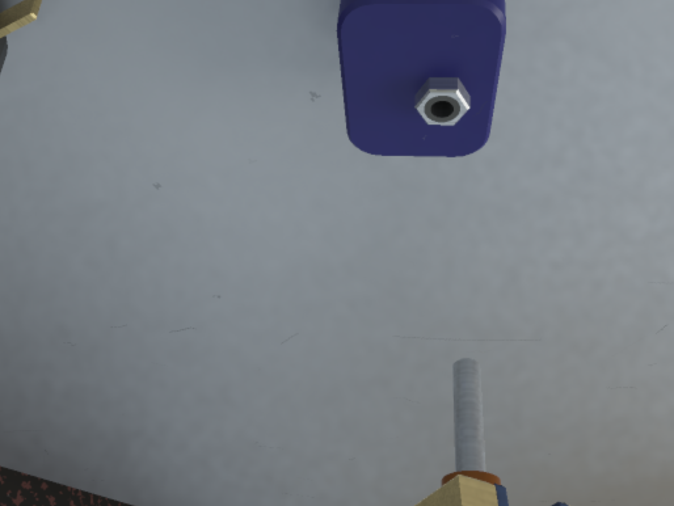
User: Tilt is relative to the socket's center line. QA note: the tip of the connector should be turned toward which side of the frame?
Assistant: Right
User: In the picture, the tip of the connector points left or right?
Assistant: left
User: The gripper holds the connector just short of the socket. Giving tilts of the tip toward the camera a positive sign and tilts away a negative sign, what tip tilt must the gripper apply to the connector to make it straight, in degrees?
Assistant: +6°
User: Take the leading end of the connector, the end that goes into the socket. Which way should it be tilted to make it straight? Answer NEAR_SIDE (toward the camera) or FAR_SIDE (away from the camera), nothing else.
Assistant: NEAR_SIDE
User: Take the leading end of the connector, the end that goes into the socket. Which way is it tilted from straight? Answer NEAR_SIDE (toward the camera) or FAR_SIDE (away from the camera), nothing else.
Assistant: FAR_SIDE
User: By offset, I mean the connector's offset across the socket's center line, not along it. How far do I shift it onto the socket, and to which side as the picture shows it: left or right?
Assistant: 4.5 mm to the left
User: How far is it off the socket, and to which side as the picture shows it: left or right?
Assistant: 4.5 mm to the right
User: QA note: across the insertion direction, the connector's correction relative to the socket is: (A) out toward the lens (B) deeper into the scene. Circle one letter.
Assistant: B
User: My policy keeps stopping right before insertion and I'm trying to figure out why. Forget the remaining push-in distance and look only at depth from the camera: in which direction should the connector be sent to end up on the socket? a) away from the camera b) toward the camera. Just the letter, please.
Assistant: a
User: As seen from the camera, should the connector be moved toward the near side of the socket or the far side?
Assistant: far
